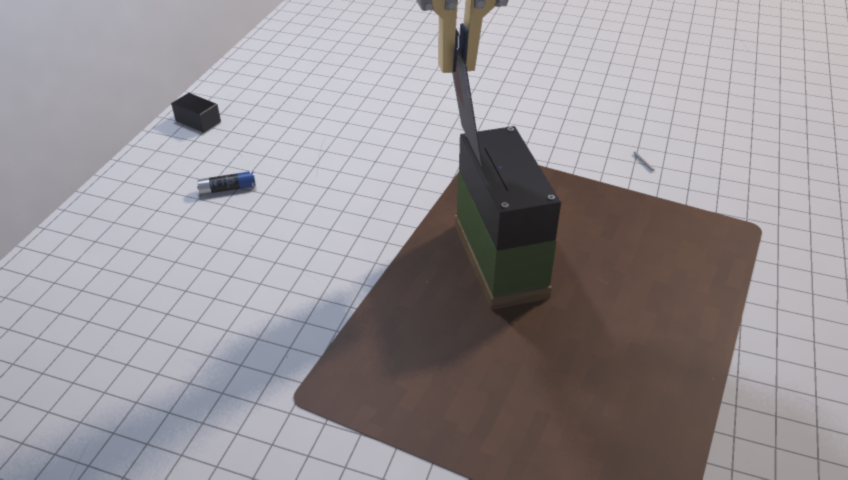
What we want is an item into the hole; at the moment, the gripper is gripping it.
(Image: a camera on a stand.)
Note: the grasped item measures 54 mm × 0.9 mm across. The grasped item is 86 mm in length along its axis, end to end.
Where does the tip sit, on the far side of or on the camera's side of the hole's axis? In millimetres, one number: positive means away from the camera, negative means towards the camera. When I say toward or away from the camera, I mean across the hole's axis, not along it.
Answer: 15.4
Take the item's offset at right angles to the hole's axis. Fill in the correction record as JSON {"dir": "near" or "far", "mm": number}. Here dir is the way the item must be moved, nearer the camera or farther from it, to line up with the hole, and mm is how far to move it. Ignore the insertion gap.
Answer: {"dir": "near", "mm": 15.4}
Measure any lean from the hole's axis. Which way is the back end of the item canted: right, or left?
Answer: It's canted left.
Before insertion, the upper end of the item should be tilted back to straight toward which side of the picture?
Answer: Right
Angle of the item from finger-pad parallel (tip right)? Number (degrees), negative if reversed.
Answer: 14
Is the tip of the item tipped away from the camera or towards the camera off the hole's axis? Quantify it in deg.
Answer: 4° away
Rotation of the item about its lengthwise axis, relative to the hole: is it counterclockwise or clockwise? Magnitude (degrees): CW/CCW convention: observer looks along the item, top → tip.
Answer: 1° clockwise
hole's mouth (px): (495, 168)
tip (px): (471, 145)
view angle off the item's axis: 52°
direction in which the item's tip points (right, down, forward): [0.17, 0.70, 0.69]
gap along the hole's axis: 8.7 mm
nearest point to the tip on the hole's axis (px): (496, 159)
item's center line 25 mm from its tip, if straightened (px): (473, 117)
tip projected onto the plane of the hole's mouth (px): (471, 155)
